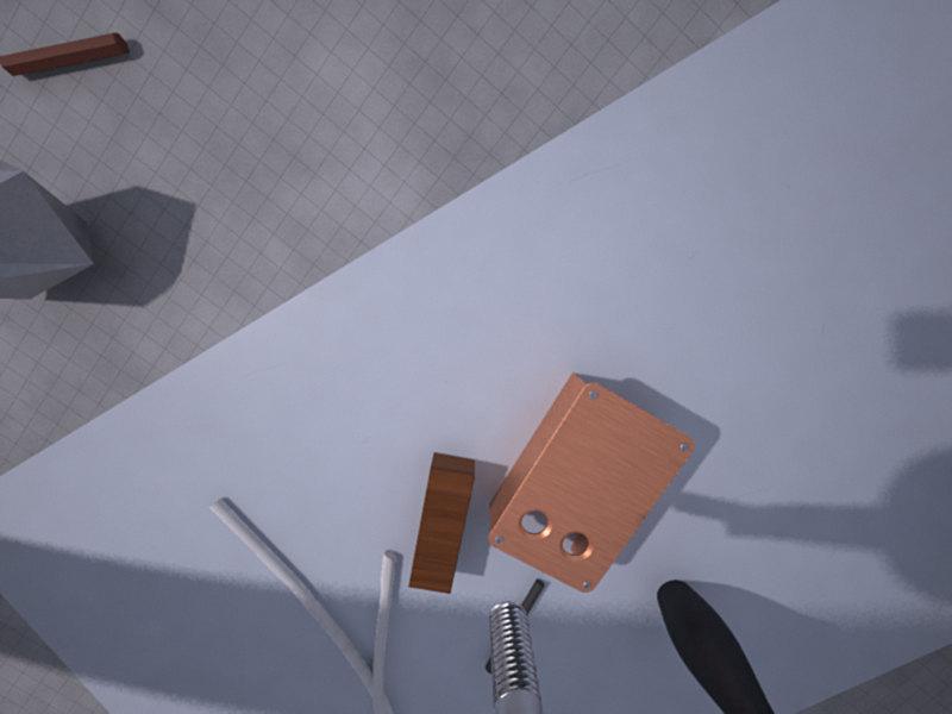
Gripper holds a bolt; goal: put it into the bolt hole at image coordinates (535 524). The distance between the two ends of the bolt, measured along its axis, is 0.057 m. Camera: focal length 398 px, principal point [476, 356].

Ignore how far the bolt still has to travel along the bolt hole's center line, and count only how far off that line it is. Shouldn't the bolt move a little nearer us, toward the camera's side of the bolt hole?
No
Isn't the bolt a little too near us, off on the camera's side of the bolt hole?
Yes
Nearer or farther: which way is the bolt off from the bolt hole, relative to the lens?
Nearer
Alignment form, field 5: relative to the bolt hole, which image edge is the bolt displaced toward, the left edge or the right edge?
Left edge
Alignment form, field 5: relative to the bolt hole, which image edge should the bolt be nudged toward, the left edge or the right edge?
Right edge
